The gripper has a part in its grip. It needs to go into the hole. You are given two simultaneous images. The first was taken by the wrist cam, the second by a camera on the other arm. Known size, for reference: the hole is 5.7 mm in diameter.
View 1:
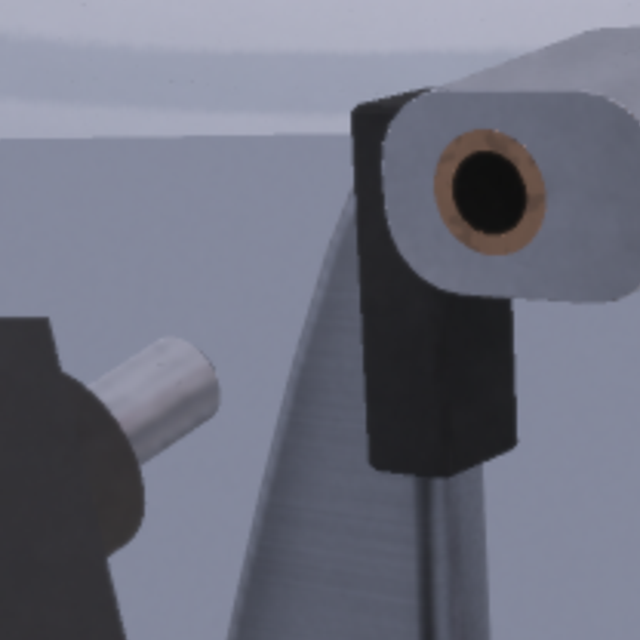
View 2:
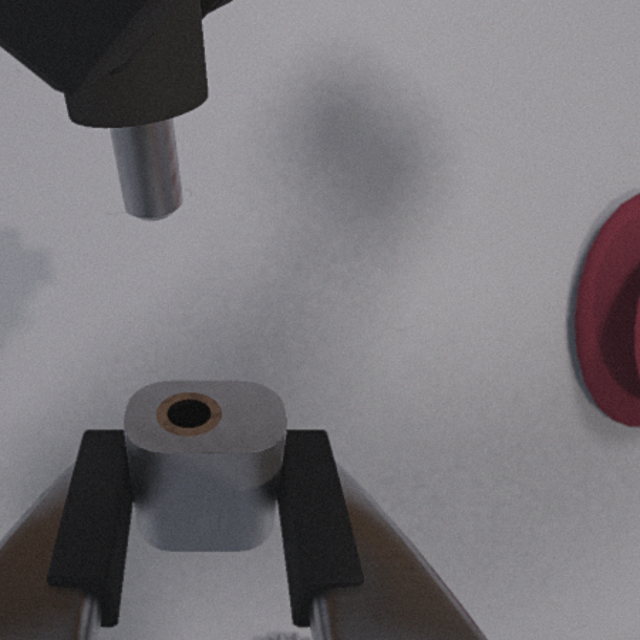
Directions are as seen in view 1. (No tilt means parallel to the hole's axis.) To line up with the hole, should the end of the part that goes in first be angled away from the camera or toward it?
away
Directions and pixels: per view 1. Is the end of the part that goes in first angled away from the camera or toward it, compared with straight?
toward
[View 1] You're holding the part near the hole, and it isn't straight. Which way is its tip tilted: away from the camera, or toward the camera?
toward
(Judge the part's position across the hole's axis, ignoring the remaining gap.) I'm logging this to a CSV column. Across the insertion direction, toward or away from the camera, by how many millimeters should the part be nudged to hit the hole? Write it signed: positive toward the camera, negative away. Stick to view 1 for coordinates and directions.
3.9
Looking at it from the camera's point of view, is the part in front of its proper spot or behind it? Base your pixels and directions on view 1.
behind
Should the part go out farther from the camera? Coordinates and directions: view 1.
No
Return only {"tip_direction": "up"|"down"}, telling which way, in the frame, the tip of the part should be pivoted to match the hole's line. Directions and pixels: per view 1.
{"tip_direction": "down"}
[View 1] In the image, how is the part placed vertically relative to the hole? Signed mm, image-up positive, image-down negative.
-2.6 mm
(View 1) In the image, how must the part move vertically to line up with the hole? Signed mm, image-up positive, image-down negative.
+2.6 mm
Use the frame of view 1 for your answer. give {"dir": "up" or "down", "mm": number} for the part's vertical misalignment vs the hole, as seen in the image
{"dir": "down", "mm": 2.6}
